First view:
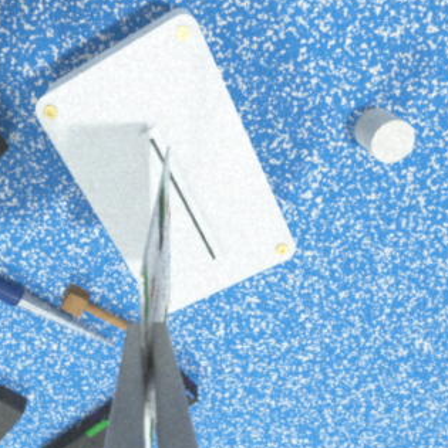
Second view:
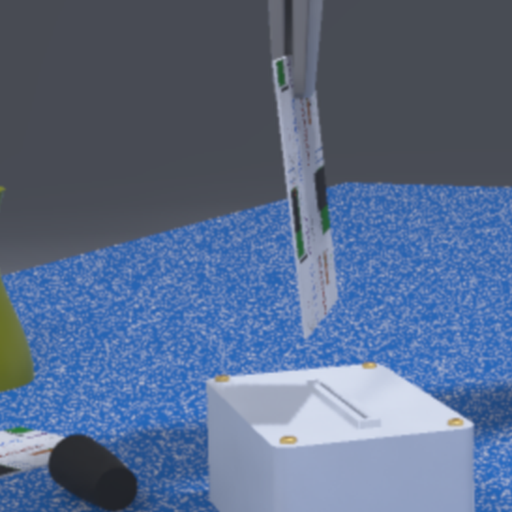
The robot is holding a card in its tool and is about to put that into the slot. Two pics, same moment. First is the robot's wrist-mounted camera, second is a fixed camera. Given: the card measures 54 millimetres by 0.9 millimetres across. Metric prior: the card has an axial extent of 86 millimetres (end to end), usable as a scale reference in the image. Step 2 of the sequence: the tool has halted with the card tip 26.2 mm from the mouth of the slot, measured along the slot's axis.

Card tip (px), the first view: (169, 223)
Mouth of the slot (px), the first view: (184, 202)
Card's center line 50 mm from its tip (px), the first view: (157, 298)
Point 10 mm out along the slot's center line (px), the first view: (185, 211)
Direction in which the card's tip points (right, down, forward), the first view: [0.09, -0.57, 0.81]
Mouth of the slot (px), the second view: (342, 398)
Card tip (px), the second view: (322, 318)
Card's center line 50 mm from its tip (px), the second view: (305, 165)
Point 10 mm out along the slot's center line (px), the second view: (341, 368)
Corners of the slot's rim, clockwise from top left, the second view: (317, 382), (321, 381), (369, 417), (364, 417)
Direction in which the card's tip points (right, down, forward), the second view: [0.09, 0.98, 0.17]
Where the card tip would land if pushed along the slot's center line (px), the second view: (323, 397)
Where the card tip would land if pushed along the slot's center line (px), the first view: (168, 198)
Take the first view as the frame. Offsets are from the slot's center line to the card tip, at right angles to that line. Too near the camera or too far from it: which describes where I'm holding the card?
Too near the camera.
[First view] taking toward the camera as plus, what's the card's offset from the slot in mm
+2 mm
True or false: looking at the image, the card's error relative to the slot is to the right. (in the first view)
False
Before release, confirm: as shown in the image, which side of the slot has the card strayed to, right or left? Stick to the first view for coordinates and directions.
Left
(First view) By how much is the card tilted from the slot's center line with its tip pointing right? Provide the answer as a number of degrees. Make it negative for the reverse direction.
+5
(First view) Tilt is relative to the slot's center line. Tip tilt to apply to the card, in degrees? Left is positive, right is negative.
+5°
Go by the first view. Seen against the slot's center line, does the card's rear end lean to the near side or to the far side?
Far side
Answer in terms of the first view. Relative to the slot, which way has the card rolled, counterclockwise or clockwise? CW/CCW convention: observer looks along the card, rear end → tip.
Clockwise
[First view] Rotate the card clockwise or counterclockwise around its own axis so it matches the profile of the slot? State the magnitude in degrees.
Counterclockwise, 27°
